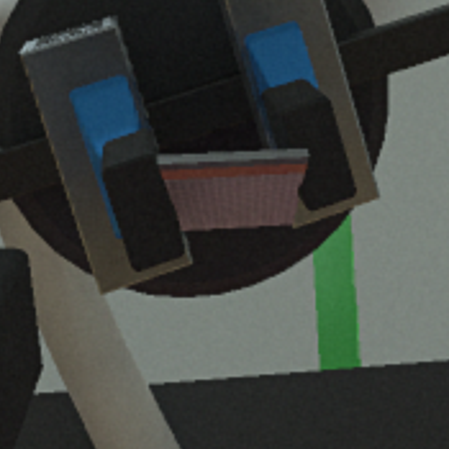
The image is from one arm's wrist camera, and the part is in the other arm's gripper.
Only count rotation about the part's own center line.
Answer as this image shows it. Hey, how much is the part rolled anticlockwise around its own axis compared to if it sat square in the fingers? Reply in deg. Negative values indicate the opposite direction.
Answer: -16
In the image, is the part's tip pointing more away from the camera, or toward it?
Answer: toward
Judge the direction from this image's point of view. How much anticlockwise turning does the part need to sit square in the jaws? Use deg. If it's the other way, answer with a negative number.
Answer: 16
